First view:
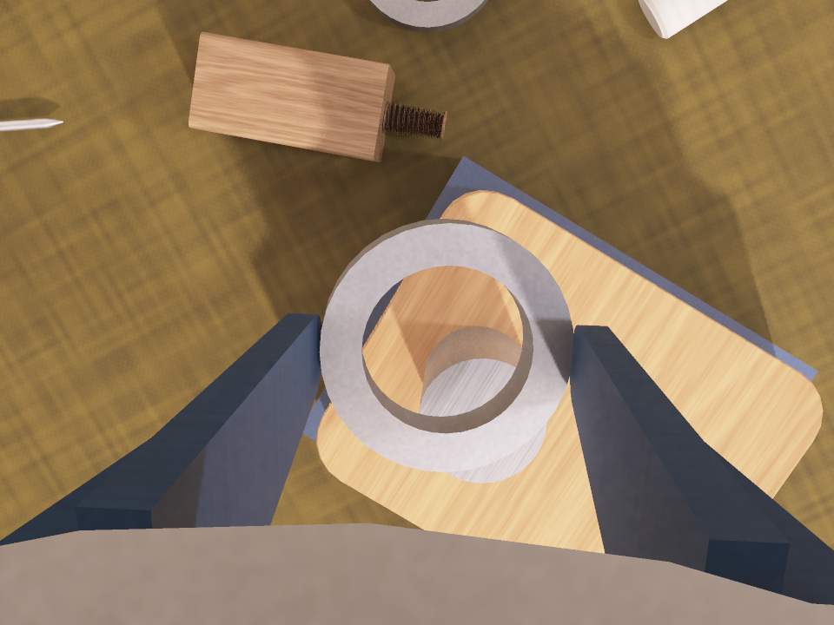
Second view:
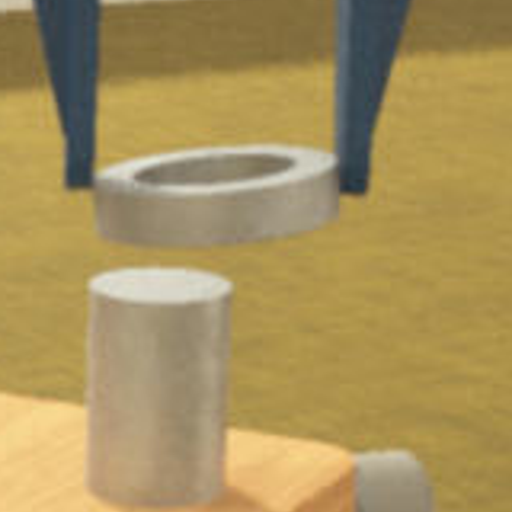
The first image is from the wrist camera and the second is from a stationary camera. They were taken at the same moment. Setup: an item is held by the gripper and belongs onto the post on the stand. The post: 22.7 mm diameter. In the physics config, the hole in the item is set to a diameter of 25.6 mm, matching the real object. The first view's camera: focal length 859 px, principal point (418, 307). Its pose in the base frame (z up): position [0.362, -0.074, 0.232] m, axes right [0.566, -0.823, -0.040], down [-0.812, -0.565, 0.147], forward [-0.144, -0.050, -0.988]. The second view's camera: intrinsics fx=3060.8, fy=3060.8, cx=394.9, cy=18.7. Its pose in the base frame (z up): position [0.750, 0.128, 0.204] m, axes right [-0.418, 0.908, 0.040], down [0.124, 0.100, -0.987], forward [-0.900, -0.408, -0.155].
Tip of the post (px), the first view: (482, 421)
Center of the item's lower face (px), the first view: (442, 338)
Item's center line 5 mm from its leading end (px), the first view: (445, 346)
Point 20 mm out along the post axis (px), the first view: (486, 457)
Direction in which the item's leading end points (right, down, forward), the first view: [-0.07, -0.18, 0.98]
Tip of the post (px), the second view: (160, 284)
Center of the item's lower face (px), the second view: (218, 221)
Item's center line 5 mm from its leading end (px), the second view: (216, 190)
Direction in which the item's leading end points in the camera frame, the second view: [0.07, 0.99, 0.14]
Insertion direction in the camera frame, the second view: [-0.04, 0.99, 0.15]
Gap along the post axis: 1.43 cm
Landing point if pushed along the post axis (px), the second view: (215, 312)
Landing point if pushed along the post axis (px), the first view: (443, 323)
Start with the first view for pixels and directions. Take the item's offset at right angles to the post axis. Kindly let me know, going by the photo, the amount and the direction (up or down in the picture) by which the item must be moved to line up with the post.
Down, 17.5 mm
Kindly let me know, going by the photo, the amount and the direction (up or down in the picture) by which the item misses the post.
Up, 17.5 mm
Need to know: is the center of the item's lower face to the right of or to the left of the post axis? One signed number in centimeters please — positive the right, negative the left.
-0.69
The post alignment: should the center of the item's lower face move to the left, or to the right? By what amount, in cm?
Right, 0.69 cm
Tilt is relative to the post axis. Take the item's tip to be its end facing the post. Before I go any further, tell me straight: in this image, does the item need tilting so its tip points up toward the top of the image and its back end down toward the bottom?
No
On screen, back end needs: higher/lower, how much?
Higher, 2°
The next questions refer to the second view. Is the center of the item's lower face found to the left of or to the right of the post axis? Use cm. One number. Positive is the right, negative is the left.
+0.88
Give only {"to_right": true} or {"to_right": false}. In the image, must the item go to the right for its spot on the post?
{"to_right": false}
